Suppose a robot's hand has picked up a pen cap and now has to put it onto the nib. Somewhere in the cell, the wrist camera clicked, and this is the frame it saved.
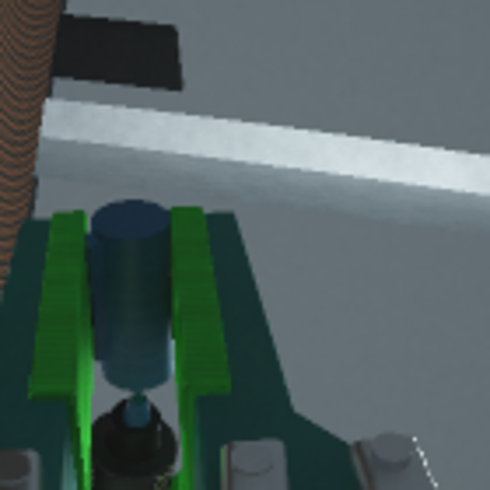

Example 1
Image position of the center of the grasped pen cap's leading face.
(137, 369)
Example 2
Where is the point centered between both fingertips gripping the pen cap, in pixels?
(130, 263)
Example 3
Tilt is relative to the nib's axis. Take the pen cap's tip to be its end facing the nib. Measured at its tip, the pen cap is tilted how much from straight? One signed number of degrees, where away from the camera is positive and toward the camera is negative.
-8°
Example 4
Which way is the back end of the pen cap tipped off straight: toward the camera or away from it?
The back end is tipped away from the camera.
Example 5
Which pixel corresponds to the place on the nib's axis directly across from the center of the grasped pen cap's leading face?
(139, 393)
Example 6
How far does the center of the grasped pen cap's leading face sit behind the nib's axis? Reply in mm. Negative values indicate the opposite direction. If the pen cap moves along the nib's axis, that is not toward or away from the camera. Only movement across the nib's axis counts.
5.3
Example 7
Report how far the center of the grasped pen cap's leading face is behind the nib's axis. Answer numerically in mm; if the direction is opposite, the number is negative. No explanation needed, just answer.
5.3
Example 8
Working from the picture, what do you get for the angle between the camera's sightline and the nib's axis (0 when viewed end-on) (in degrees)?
40 degrees
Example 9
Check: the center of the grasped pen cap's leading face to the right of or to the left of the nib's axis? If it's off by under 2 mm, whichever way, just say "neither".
neither
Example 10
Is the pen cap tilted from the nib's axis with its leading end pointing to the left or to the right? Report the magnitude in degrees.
Right, 9 degrees
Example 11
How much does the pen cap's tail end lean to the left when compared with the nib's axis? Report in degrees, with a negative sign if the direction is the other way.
9
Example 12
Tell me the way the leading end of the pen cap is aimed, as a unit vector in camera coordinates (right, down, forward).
[0.01, 0.86, 0.50]
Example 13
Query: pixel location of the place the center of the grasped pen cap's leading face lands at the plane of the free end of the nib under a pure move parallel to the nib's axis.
(137, 374)
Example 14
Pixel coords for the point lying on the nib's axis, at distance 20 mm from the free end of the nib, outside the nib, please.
(151, 314)
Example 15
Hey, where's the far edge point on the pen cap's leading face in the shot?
(141, 348)
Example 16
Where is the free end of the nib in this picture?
(138, 398)
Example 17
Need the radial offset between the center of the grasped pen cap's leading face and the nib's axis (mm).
5.4 mm
